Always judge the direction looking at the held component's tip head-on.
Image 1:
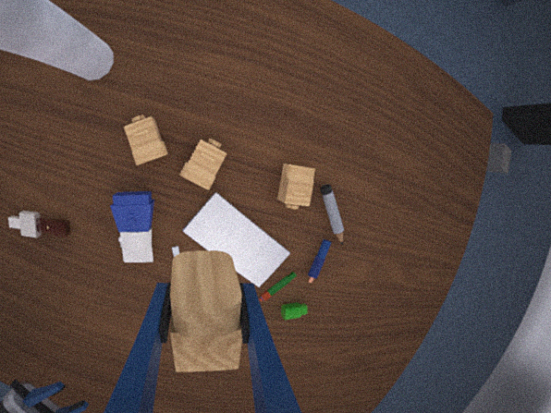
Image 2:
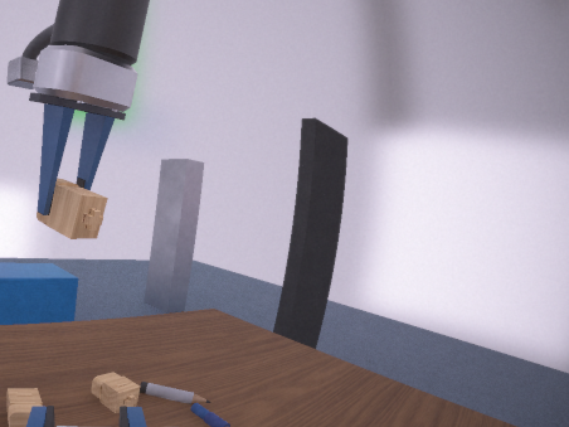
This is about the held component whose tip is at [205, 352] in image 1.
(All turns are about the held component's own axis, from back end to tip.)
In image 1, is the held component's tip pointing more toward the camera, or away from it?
Away
